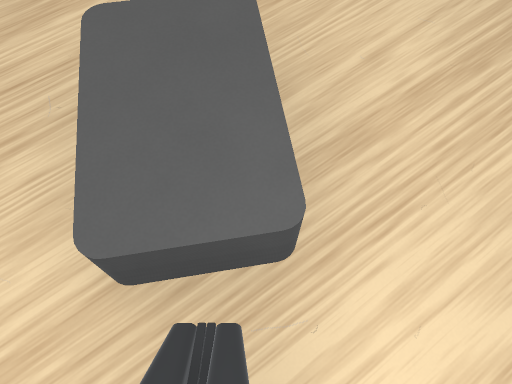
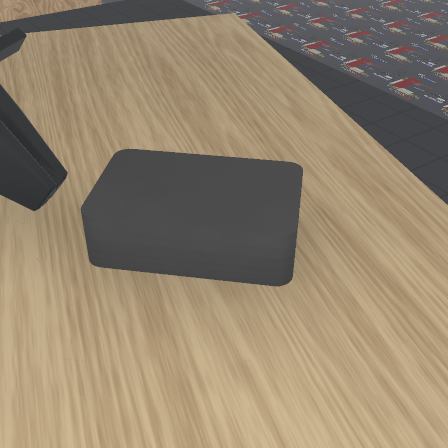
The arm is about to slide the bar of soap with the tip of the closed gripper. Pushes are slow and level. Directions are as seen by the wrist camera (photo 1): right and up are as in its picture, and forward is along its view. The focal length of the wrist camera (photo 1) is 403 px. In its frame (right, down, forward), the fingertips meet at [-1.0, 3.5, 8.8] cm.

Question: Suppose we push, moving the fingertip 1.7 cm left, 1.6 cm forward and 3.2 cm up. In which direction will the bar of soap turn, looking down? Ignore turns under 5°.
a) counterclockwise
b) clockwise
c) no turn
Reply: b
